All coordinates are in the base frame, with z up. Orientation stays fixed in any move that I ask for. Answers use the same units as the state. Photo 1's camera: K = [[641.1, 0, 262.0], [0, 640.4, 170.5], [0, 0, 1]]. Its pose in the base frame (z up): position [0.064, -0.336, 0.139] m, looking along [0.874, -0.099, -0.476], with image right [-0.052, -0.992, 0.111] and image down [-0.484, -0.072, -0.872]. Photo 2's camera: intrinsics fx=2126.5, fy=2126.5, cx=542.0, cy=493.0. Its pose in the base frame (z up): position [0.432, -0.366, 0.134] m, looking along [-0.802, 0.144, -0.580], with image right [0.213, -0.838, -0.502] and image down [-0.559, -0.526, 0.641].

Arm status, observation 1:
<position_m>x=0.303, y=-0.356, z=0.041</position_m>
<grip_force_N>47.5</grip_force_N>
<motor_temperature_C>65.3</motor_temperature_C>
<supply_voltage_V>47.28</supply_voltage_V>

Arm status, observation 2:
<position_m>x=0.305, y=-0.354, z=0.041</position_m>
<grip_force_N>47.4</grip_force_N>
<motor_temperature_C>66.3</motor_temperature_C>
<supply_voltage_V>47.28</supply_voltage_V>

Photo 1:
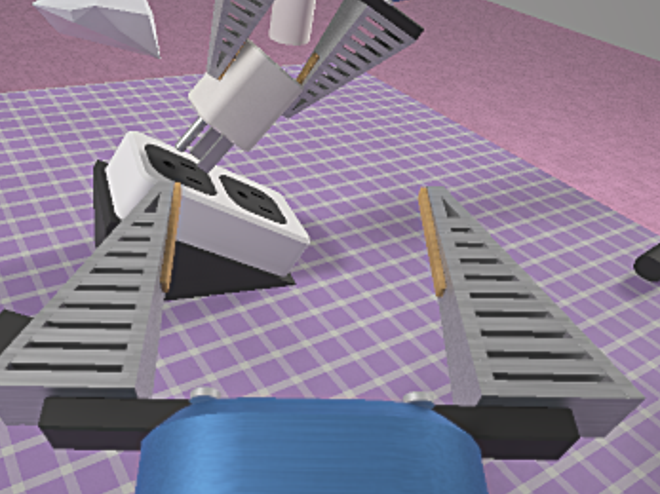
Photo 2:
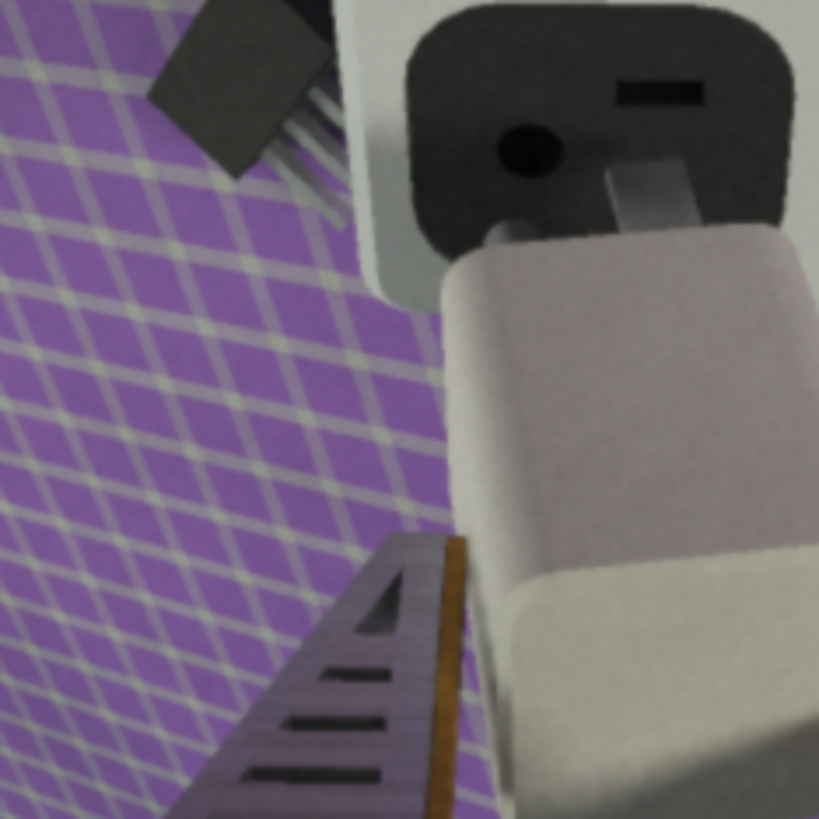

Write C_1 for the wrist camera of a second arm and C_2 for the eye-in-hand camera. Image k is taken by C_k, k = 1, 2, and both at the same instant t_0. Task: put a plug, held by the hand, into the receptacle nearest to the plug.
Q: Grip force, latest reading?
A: 47.4 N
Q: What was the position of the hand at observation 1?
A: x=0.303, y=-0.356, z=0.041
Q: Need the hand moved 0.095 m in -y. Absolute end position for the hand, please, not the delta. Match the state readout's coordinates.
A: x=0.305, y=-0.449, z=0.041
